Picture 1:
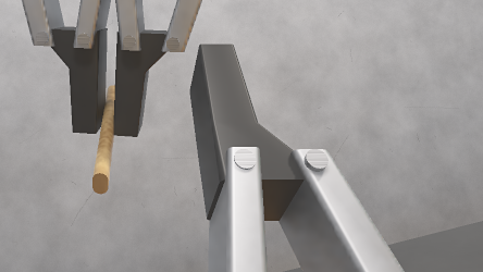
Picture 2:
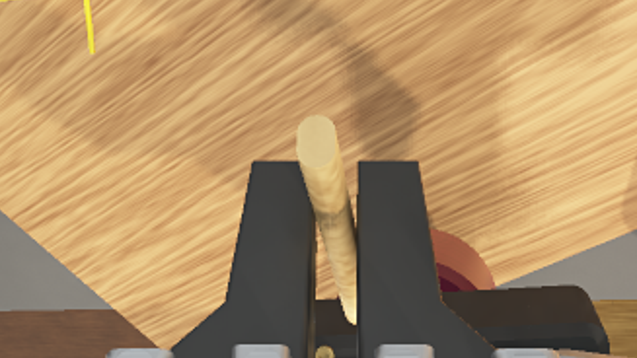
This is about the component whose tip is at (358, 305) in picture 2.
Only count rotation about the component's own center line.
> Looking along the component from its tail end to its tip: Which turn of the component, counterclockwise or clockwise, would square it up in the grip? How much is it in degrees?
0°
